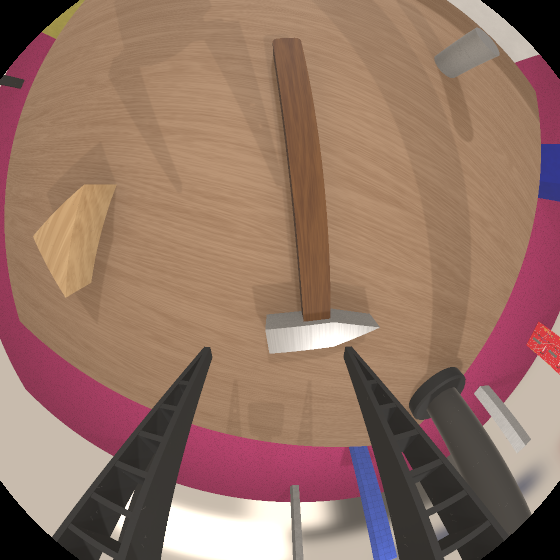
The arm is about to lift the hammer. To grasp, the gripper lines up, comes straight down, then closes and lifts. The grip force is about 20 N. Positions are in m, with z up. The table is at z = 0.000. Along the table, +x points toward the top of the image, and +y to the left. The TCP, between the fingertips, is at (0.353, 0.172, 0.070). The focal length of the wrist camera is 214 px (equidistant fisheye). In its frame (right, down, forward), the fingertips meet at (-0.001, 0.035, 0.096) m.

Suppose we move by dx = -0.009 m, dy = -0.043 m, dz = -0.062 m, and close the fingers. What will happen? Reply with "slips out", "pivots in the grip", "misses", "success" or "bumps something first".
success
